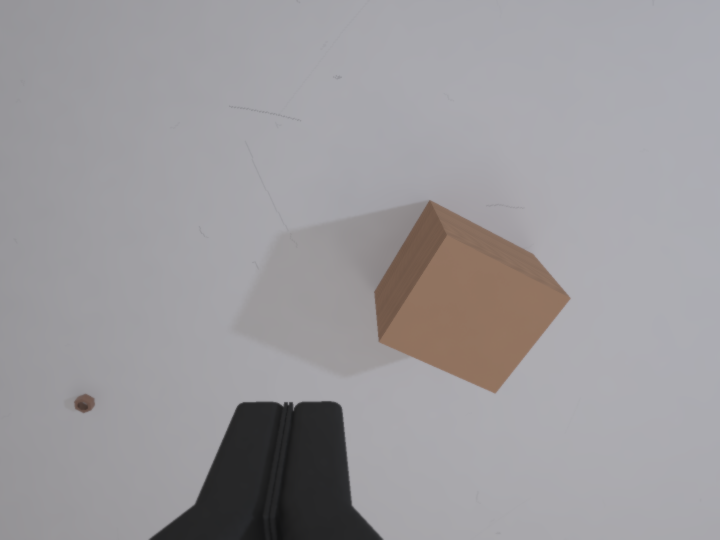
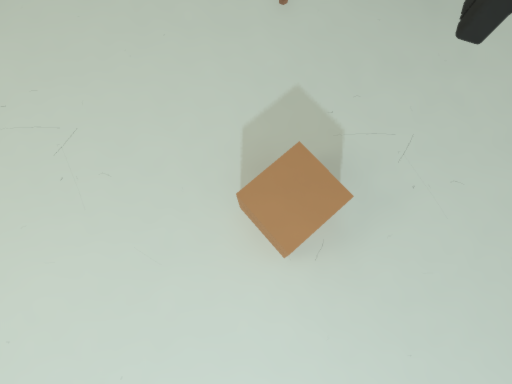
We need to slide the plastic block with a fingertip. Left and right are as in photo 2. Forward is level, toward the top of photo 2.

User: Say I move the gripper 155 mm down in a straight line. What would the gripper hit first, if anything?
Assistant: Nothing
